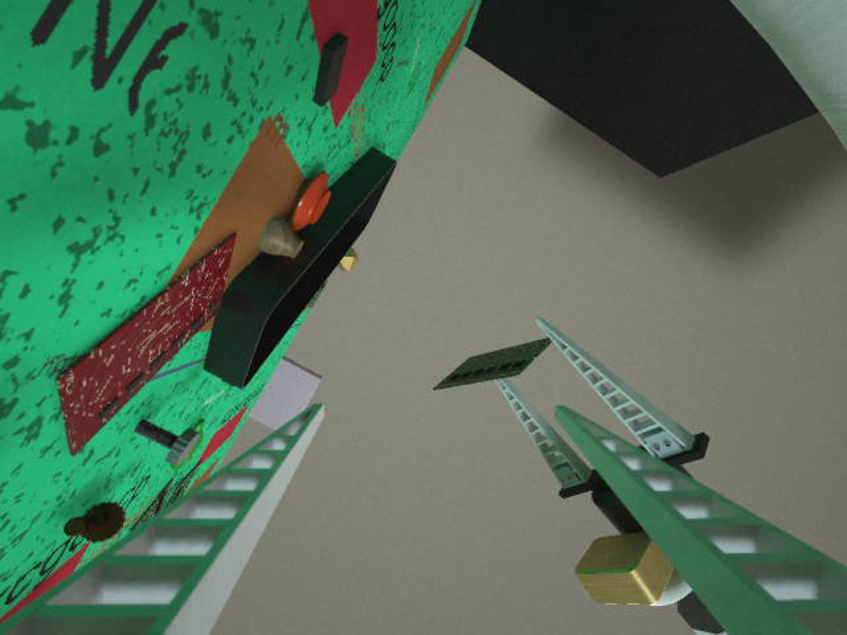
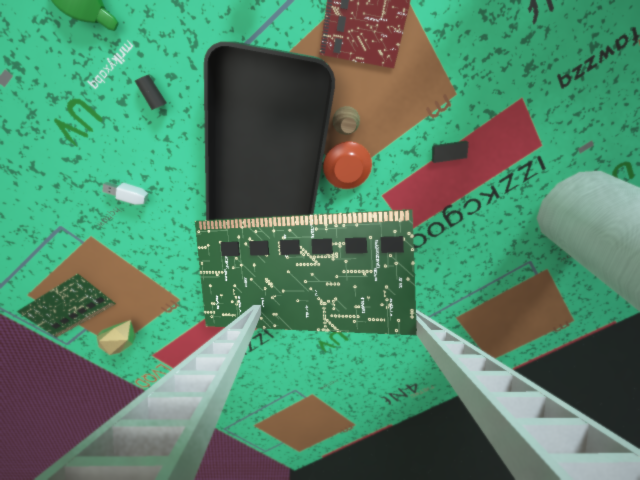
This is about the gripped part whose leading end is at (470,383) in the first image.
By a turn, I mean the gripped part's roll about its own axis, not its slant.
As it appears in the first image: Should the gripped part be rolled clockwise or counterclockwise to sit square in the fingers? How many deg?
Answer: Counterclockwise, 16°
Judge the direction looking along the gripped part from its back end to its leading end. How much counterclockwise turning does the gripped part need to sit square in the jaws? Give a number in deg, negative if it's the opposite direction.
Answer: -16
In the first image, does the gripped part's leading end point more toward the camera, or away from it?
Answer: Toward
